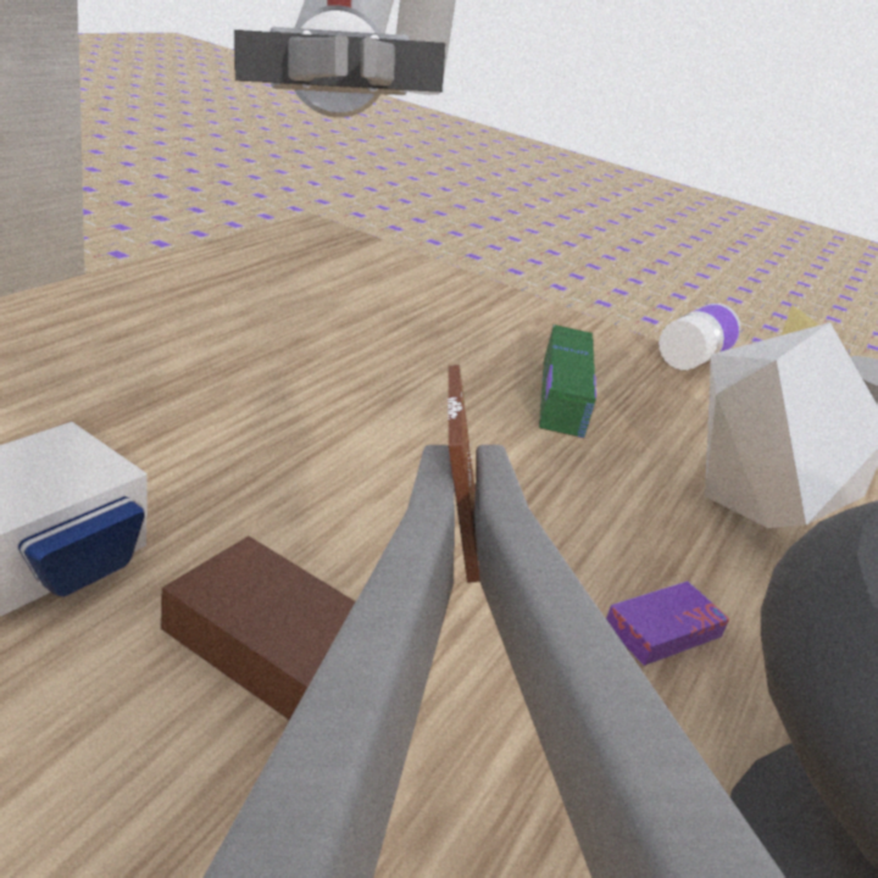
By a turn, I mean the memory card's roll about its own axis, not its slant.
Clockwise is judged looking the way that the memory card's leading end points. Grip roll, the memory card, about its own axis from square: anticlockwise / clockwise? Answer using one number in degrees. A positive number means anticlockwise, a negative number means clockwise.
7
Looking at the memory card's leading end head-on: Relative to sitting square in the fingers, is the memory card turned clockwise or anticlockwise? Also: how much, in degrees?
clockwise, 7°
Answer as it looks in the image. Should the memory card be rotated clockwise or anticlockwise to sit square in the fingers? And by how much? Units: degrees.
clockwise, 7°
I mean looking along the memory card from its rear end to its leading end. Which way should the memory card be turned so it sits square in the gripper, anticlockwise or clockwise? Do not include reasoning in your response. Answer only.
clockwise
